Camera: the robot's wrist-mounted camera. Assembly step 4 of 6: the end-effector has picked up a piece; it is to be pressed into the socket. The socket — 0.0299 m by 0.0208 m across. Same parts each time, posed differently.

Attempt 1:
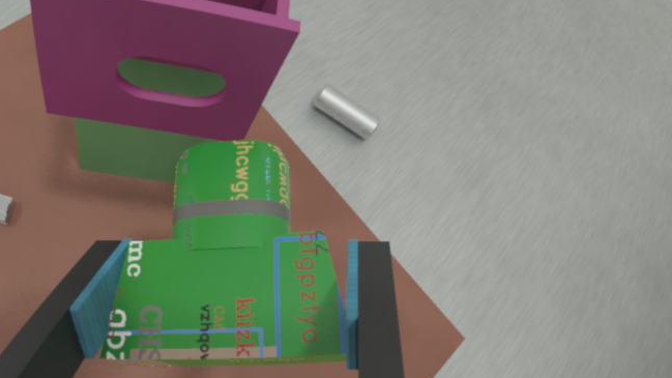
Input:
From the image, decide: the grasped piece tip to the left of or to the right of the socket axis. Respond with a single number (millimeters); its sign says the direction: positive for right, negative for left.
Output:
19.1
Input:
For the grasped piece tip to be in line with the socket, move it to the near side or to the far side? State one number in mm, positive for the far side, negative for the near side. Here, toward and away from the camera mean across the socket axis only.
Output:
-5.6
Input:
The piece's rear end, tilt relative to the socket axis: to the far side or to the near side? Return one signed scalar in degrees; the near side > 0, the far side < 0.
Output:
0
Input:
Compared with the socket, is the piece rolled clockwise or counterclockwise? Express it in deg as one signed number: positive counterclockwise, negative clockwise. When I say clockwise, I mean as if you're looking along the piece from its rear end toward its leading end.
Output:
24
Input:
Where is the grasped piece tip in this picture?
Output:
(232, 156)
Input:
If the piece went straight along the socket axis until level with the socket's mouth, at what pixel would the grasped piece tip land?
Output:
(238, 103)

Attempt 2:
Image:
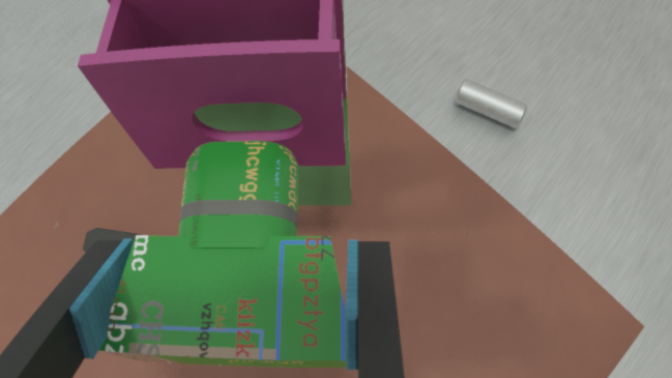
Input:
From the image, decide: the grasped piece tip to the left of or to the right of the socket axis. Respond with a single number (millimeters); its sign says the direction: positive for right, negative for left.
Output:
0.0
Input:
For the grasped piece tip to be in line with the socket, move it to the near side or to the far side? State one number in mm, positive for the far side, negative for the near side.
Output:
0.0
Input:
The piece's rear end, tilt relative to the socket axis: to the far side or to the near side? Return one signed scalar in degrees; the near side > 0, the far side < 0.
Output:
0
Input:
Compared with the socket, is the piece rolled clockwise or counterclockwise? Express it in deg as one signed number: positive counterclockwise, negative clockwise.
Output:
0
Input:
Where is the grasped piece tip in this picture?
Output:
(244, 157)
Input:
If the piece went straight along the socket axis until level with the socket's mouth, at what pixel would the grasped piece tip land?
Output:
(247, 123)

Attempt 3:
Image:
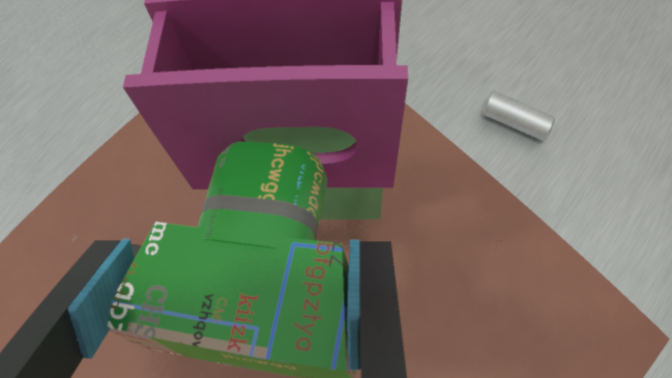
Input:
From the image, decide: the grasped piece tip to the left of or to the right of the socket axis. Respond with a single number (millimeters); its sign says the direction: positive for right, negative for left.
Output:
-6.1
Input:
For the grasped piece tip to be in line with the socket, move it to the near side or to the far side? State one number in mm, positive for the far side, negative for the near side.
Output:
-4.4
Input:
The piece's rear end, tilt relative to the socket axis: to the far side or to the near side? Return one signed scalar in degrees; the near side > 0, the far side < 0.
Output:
3
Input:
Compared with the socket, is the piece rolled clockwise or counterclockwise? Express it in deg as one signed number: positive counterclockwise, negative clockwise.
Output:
6
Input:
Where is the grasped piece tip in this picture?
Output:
(274, 161)
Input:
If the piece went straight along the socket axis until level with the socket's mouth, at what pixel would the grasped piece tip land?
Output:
(274, 153)

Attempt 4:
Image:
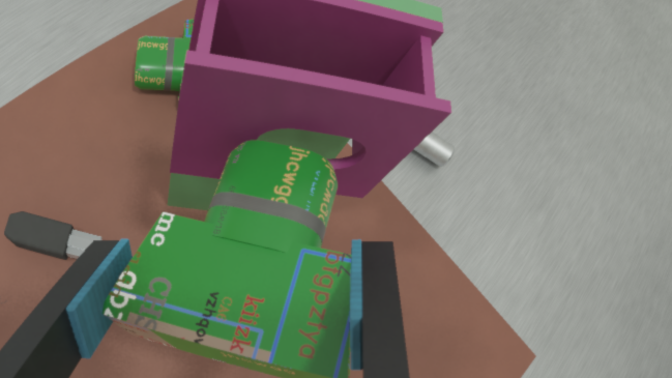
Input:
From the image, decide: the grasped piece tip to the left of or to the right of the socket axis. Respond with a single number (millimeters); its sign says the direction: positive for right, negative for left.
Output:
-6.2
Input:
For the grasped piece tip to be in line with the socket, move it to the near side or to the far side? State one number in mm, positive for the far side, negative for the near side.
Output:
1.6
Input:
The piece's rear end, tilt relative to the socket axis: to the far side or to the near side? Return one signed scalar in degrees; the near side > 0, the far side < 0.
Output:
4
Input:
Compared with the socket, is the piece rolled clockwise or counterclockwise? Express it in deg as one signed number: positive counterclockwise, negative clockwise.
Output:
21
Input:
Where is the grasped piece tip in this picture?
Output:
(286, 162)
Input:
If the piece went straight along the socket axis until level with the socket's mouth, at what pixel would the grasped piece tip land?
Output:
(287, 146)

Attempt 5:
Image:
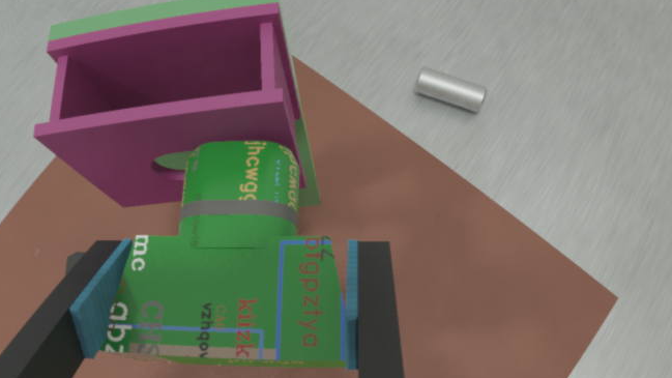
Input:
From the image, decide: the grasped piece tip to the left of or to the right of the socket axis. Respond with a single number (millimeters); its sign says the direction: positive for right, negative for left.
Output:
10.6
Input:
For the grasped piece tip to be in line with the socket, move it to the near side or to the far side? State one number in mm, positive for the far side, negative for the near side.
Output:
8.9
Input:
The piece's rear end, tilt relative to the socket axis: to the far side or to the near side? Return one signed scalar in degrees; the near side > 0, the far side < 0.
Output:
2
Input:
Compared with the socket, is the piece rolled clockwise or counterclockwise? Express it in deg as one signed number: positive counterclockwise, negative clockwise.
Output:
0
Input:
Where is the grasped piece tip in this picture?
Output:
(244, 157)
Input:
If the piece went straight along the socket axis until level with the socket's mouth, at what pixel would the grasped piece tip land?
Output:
(243, 151)

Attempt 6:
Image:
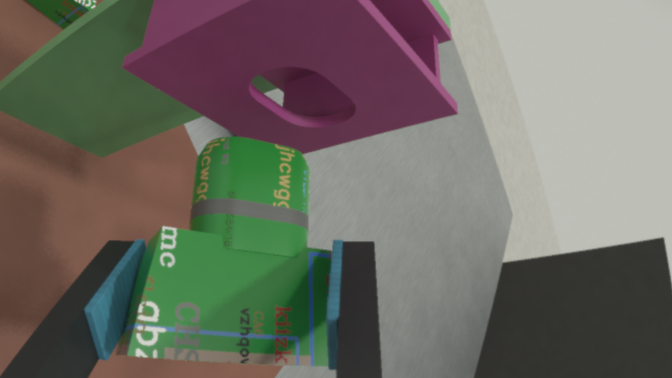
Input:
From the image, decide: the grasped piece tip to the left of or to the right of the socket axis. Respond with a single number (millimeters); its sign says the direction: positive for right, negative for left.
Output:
-11.3
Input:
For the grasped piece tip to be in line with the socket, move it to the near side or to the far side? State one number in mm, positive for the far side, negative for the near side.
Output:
-9.6
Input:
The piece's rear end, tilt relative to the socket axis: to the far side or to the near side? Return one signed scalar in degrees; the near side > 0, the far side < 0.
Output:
-3
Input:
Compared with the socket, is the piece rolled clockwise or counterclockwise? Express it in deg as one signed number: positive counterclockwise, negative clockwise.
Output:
28
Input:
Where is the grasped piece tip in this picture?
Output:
(254, 154)
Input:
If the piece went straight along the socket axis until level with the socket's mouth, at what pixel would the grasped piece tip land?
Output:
(258, 114)

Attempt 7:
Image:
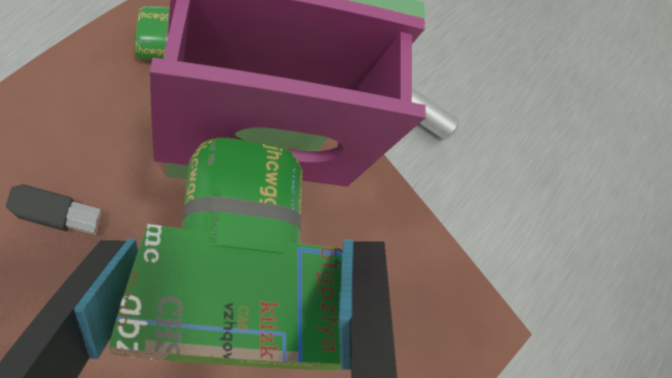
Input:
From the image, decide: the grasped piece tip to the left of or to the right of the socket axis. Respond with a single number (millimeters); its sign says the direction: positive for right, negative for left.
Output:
-10.5
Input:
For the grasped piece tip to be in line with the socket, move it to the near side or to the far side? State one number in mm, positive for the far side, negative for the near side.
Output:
1.7
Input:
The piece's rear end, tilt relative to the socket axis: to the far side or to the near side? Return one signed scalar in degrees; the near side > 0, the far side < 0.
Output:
6
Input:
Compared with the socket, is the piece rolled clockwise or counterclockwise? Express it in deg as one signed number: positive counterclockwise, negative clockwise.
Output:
-4
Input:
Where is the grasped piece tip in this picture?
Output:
(246, 156)
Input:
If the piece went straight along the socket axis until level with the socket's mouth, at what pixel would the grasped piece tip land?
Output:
(248, 140)
